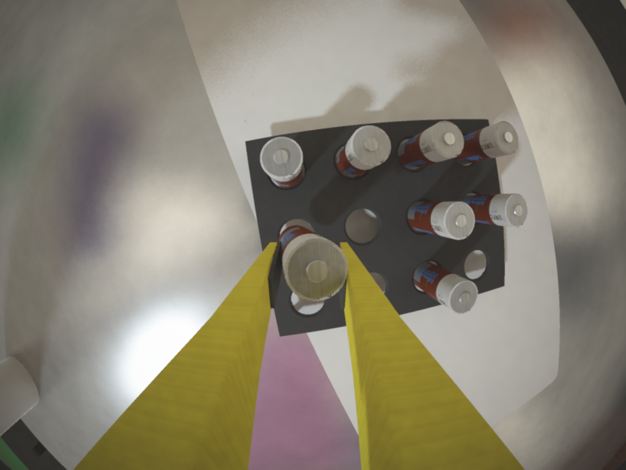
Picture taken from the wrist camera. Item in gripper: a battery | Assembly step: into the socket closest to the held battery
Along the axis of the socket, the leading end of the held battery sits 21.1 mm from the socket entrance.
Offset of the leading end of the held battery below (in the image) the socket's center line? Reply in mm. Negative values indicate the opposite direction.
1
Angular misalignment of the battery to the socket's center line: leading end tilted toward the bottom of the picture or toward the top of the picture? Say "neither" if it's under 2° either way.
neither
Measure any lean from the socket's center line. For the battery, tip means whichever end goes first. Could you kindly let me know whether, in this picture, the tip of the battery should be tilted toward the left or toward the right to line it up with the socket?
The tip should be tilted toward the right.
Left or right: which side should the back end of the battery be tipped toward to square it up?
Left
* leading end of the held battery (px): (296, 243)
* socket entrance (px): (297, 236)
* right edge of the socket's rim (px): (315, 236)
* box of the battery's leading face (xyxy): [278, 225, 313, 260]
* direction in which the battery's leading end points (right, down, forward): [-0.15, -0.09, 0.98]
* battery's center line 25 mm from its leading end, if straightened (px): (295, 251)
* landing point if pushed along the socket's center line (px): (296, 238)
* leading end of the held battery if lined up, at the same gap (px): (296, 241)
